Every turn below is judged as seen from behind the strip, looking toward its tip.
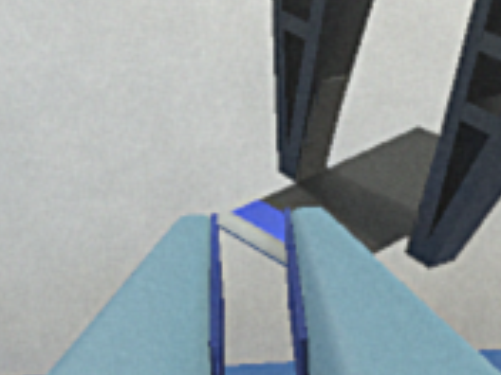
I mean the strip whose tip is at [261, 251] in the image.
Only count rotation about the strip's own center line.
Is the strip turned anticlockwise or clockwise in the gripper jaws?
clockwise
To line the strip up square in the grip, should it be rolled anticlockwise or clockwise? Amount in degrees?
6° anticlockwise
